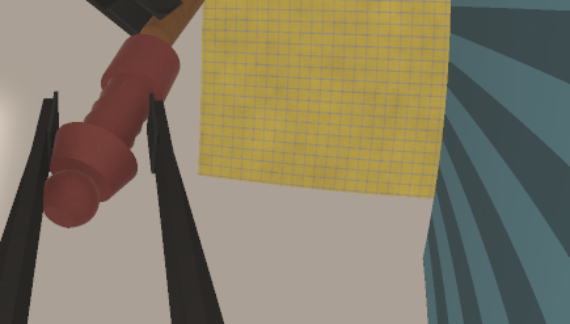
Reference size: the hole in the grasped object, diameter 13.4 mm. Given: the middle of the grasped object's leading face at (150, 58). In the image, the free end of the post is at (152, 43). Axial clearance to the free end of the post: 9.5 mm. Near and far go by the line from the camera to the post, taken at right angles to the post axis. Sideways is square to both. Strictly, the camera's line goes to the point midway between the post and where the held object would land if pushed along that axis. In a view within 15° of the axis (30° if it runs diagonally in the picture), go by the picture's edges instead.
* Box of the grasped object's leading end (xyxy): [121, 33, 180, 82]
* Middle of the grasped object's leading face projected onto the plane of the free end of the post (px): (162, 43)
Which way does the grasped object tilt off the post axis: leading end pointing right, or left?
Left
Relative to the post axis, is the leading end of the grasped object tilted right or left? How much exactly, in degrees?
Left, 6 deg
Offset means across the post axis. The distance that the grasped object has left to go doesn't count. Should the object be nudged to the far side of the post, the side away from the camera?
Yes
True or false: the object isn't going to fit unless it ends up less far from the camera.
False
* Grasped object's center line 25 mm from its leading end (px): (122, 108)
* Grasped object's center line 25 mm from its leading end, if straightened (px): (115, 104)
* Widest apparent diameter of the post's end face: 25 px
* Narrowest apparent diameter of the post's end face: 18 px
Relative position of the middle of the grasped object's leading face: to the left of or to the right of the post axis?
Right
